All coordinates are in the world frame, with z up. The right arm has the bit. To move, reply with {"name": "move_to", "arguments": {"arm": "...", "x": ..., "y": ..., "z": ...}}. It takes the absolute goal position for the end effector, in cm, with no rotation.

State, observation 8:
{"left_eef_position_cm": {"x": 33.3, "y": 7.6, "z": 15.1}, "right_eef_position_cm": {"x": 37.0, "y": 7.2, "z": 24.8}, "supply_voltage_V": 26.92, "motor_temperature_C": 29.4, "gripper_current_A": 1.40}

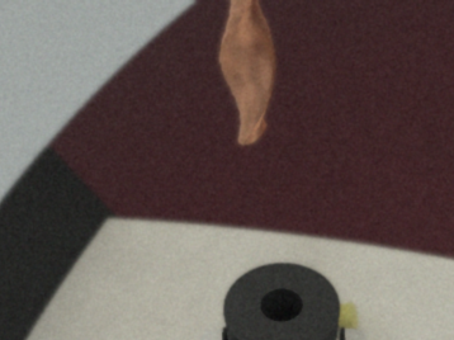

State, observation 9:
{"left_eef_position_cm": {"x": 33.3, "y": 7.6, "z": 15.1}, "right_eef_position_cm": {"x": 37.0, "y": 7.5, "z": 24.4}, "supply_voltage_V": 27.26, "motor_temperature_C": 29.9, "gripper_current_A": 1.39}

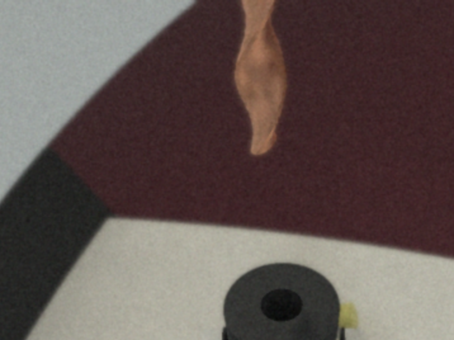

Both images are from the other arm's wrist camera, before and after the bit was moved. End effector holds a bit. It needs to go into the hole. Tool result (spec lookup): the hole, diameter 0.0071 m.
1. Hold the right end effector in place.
{"name": "move_to", "arguments": {"arm": "right", "x": 37.0, "y": 7.5, "z": 24.4}}
